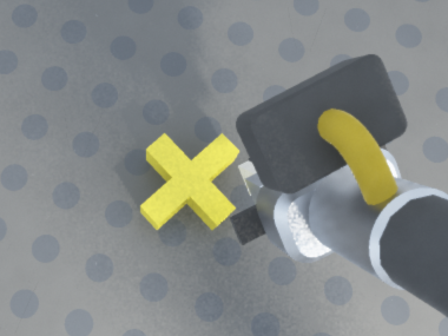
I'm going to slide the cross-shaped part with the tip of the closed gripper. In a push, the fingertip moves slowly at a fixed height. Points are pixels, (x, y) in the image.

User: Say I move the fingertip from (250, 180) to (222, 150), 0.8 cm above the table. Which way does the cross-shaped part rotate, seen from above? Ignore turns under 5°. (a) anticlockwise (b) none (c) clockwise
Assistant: a
